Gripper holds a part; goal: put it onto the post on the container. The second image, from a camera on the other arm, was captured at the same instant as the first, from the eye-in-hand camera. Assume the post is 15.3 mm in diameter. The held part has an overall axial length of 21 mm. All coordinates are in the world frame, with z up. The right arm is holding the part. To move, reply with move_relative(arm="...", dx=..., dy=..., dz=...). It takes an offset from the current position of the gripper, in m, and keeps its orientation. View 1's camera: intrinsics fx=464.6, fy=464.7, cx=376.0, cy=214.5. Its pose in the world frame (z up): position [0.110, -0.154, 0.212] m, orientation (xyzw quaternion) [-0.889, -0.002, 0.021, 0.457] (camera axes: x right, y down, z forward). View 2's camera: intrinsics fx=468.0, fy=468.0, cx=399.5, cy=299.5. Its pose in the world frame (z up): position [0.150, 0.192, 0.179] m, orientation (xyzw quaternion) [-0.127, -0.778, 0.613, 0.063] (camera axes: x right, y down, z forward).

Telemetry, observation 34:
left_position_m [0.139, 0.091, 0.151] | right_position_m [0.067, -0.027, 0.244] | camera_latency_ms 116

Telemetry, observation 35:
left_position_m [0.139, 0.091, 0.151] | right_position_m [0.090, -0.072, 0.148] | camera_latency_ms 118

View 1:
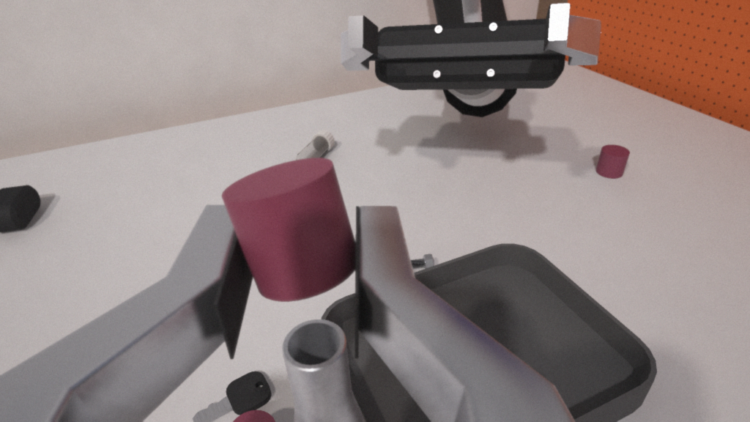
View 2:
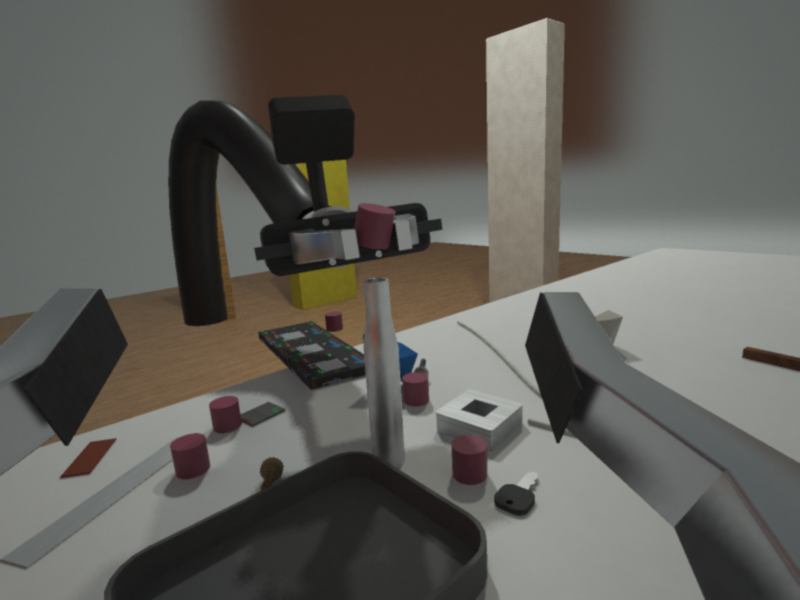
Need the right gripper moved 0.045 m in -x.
move_relative(arm="right", dx=-0.045, dy=0.000, dz=0.000)

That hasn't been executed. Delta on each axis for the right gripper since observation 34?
[0.023, -0.045, -0.096]

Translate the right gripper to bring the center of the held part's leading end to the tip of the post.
move_relative(arm="right", dx=-0.002, dy=0.000, dz=-0.023)
